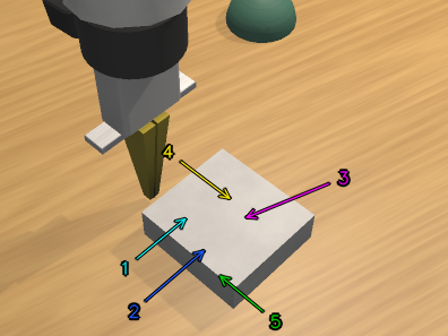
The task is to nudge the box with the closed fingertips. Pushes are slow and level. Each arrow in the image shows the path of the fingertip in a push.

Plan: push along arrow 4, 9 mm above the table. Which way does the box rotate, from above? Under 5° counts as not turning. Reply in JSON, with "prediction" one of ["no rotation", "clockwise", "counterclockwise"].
{"prediction": "clockwise"}

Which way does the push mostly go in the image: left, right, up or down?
right
